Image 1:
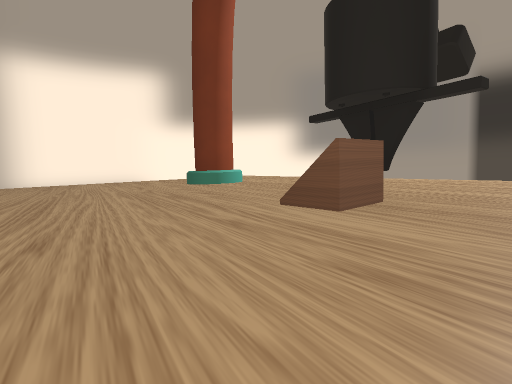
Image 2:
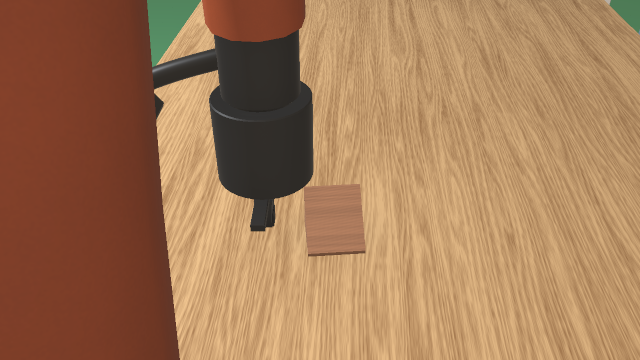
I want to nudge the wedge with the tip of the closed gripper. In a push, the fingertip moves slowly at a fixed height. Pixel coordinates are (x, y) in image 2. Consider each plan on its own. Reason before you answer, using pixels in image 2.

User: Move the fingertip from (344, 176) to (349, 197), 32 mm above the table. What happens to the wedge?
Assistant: Center of mass: (333, 220)
Looking along the push, its line passes 13 mm left of the center of mass.
Pushing on the left turns it clockwise.
Answer: It slides, and turns clockwise by about 30° (seen from above).

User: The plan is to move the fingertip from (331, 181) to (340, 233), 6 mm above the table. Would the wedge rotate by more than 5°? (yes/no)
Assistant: Center of mass: (333, 220)
Looking along the push, its line passes 5 mm left of the center of mass.
Pushing on the left turns it clockwise.
Answer: yes
